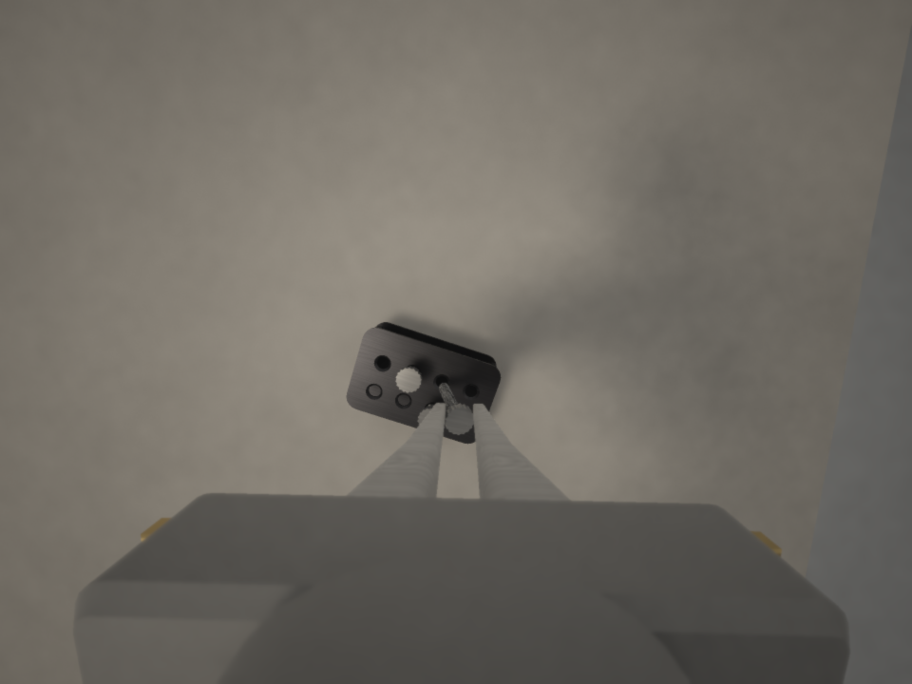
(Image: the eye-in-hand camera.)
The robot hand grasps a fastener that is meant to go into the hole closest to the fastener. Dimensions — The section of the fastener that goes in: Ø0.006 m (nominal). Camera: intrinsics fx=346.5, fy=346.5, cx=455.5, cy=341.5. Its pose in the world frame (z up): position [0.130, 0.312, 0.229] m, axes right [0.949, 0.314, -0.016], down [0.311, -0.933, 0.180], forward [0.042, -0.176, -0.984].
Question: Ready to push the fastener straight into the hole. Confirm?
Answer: Not yet. Swing the fastener's tail end 15° to the left and 3° nearer to the camera, pivoting on its tip. Move the fastener 0.0015 m to the left and 0.0007 m nearer to the camera. Then slide it straight in.
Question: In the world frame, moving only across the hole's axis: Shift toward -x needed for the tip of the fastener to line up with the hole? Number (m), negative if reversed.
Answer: 0.0016
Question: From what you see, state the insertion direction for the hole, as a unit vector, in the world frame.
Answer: [0.00, 0.00, -1.00]
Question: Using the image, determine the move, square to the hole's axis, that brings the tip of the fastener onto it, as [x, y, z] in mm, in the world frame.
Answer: [-1.6, 0.4, 0.0]
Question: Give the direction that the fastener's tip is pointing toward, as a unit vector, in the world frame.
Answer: [-0.26, 0.01, -0.97]
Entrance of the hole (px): [441, 382]
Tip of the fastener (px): [443, 387]
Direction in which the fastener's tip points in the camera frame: [-0.22, -0.26, 0.94]
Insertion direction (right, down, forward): [0.02, -0.18, 0.98]
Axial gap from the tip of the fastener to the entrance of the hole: 0.0068 m
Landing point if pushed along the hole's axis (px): [444, 384]
